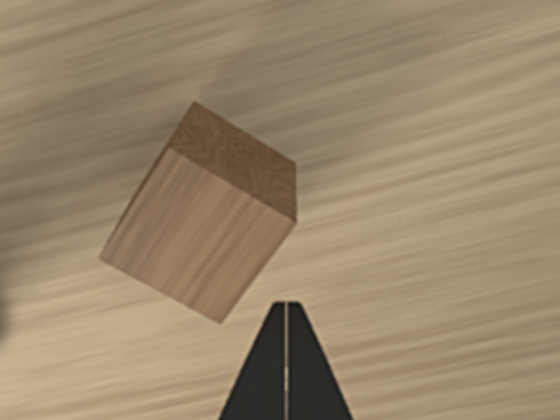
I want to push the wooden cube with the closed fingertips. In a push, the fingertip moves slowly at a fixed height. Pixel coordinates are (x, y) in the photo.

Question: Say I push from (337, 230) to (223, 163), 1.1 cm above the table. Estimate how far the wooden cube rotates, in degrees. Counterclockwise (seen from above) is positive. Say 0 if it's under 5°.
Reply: 31
